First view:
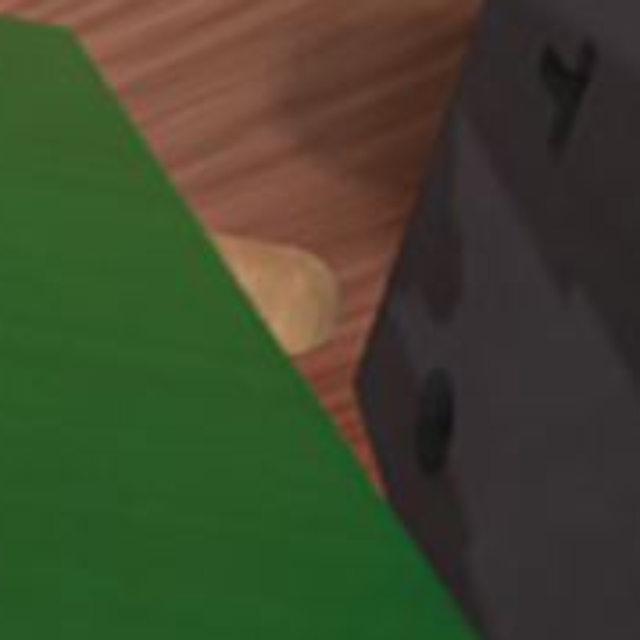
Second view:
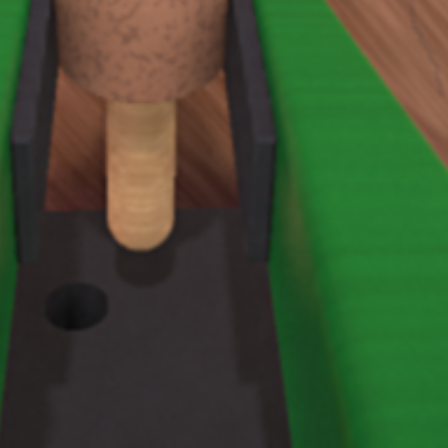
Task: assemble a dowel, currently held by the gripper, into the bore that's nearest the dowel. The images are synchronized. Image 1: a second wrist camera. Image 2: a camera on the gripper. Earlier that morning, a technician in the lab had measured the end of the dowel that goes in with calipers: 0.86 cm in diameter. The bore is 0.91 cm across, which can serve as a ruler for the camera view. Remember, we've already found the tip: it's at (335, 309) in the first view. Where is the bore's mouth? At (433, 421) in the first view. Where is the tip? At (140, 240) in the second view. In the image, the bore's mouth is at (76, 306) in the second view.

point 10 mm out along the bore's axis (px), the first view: (316, 401)
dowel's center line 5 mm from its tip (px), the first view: (276, 299)
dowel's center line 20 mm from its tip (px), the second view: (140, 117)
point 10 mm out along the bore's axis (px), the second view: (73, 247)
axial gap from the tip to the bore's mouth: 10.9 mm
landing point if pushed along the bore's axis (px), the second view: (142, 304)
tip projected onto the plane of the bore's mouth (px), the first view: (466, 331)
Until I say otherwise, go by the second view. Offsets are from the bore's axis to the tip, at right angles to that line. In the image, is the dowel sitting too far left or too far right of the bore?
Right
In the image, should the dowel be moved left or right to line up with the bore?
Left
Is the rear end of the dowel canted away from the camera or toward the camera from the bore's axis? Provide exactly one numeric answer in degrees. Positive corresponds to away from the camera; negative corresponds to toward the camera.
-2
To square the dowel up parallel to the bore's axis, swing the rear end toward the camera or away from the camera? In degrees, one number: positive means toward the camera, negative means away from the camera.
-2
